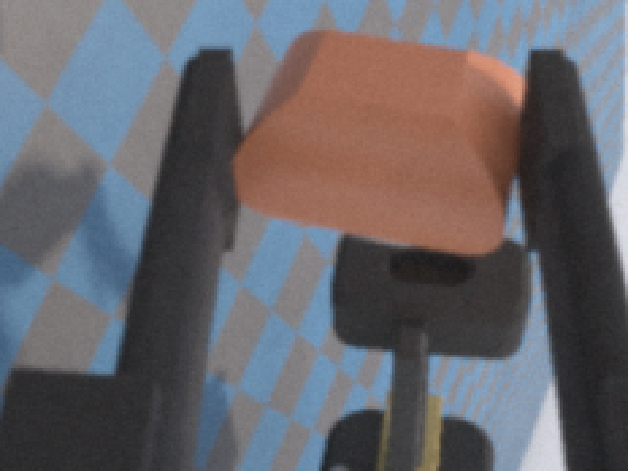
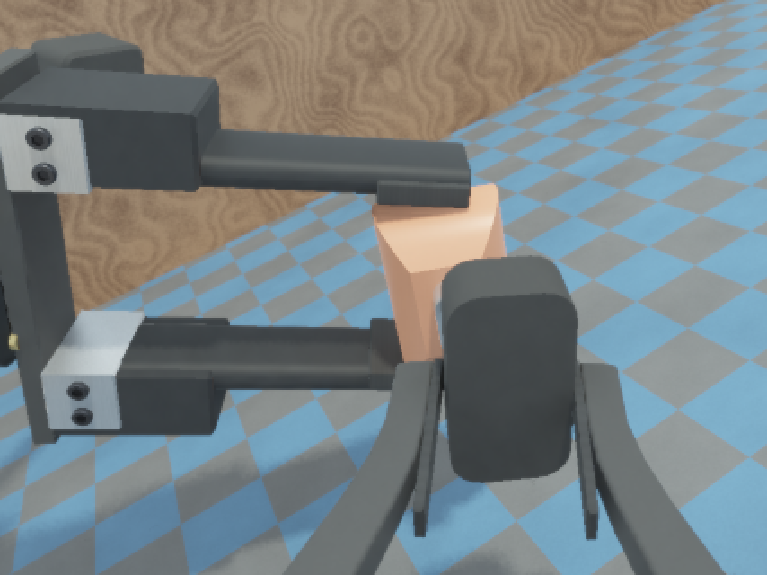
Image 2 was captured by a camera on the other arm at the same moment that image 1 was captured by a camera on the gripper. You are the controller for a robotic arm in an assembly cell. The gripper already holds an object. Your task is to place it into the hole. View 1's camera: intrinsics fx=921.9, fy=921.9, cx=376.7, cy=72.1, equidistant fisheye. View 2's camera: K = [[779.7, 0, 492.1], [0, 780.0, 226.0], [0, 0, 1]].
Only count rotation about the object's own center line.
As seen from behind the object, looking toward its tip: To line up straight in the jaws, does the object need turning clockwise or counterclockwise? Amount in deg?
counterclockwise, 13 deg
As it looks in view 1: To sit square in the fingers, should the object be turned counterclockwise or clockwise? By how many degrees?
counterclockwise, 13 deg
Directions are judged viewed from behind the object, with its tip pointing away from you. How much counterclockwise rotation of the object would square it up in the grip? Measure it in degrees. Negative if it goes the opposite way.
13
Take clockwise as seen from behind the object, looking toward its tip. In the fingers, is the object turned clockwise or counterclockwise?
clockwise
